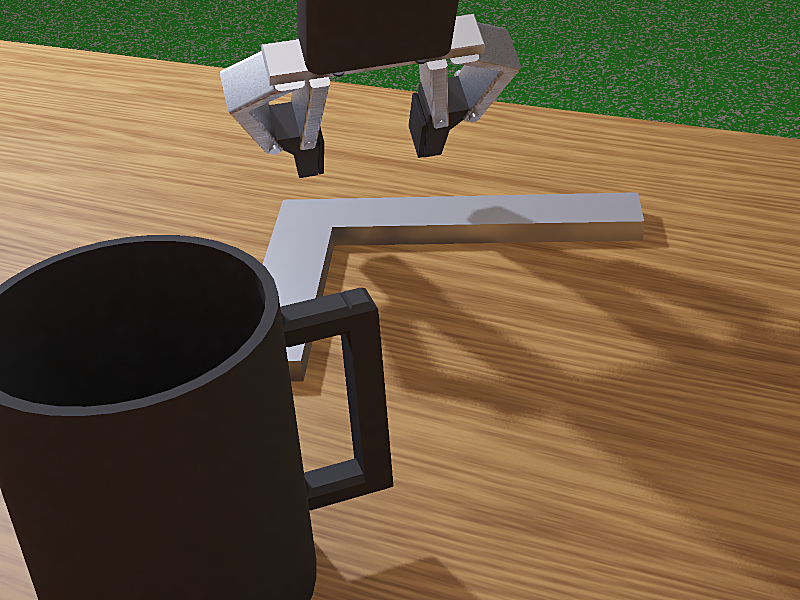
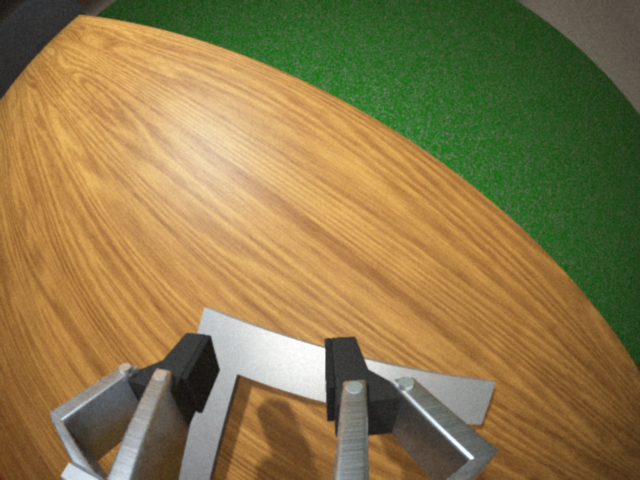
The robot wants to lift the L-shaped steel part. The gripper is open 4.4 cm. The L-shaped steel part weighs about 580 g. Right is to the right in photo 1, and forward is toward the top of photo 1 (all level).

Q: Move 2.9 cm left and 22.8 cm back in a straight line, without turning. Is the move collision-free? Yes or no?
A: No
